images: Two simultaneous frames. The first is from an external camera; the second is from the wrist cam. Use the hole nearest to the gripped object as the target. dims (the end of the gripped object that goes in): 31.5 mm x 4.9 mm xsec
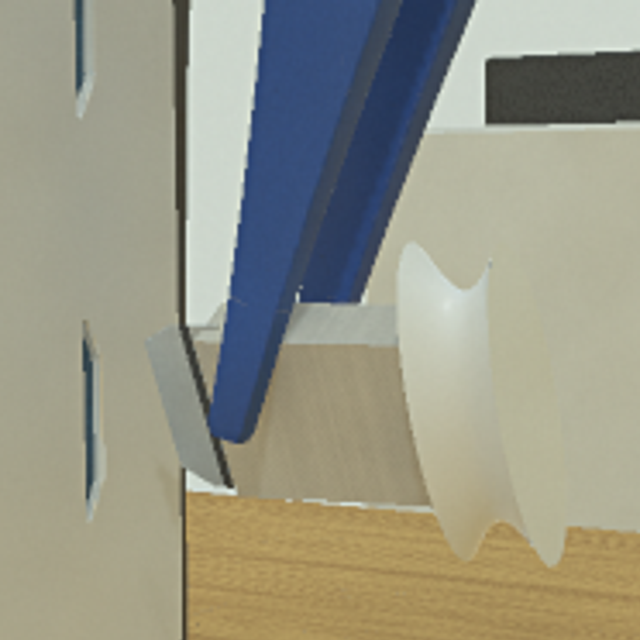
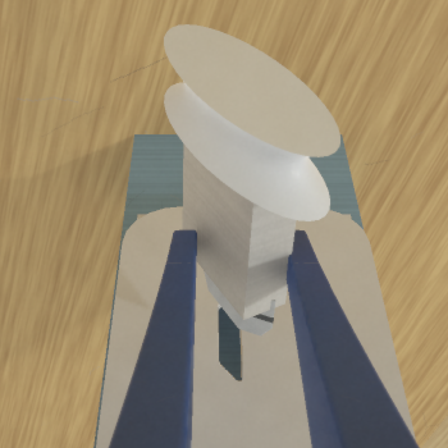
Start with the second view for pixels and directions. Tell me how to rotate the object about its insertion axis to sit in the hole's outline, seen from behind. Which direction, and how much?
Clockwise, 29 degrees
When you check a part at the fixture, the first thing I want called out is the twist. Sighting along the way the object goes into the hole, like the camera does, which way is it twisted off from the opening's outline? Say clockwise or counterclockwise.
counterclockwise
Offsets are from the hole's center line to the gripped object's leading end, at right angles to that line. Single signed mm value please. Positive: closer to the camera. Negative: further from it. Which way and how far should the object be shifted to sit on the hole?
-3.8
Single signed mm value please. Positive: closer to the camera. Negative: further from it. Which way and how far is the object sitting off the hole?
3.8
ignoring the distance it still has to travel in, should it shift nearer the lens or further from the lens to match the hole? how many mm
further from the lens, 3.8 mm
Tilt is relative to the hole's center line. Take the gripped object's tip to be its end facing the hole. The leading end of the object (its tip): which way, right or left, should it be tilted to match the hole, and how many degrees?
Right, 2°
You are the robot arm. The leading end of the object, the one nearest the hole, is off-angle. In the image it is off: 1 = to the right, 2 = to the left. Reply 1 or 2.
2
